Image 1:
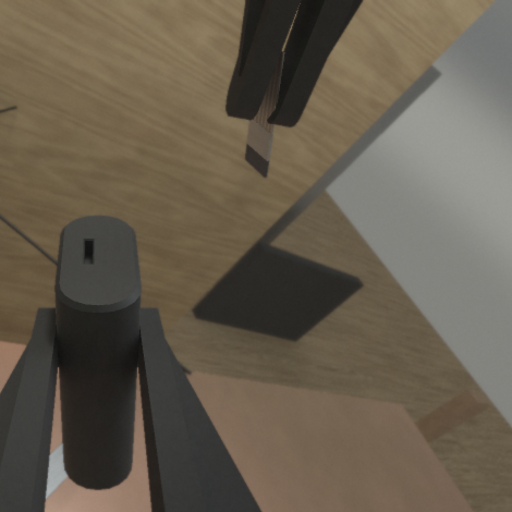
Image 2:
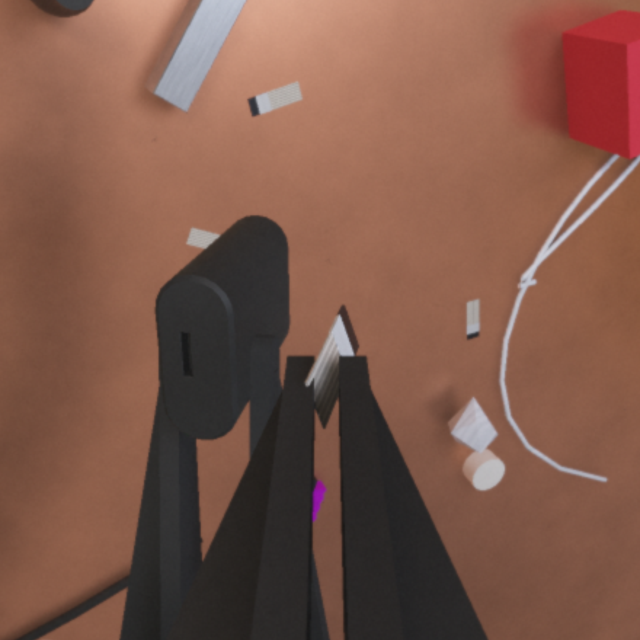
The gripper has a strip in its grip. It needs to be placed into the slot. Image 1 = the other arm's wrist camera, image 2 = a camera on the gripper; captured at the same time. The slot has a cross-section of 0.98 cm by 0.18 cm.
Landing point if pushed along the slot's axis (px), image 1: (247, 219)
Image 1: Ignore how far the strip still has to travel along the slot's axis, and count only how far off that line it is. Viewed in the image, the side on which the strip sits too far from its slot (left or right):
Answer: Right
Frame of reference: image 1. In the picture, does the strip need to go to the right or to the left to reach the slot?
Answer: It needs to go to the left.
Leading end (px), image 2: (350, 325)
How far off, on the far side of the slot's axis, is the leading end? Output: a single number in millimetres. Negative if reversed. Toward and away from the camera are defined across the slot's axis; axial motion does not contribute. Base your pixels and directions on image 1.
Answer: 18.9
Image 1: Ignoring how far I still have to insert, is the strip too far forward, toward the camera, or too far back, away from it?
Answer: It's too far back.
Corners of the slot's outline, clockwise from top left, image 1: (84, 239), (93, 239), (92, 263), (83, 263)
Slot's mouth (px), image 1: (88, 250)
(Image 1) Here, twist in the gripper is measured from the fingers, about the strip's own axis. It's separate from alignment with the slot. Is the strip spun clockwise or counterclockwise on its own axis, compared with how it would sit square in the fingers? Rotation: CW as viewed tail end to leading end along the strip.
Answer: Counterclockwise
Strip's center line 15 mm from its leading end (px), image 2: (331, 368)
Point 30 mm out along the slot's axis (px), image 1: (86, 107)
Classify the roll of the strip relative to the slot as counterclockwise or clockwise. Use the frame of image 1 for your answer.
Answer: Counterclockwise
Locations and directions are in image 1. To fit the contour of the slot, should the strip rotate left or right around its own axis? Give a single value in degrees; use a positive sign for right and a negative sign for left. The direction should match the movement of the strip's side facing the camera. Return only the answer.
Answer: -18
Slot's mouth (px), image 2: (186, 355)
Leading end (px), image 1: (255, 168)
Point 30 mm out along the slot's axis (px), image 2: (128, 423)
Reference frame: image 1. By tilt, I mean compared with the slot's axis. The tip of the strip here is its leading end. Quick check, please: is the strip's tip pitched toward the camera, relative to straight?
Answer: No
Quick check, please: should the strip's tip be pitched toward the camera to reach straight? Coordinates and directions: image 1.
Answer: Yes
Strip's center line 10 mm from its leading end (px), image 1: (261, 125)
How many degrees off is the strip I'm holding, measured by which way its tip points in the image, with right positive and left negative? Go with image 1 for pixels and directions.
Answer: 2°
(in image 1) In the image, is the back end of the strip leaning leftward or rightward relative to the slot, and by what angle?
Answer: Leftward, 2°
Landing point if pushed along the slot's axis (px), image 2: (360, 302)
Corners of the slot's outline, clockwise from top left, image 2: (180, 333), (188, 333), (191, 377), (183, 376)
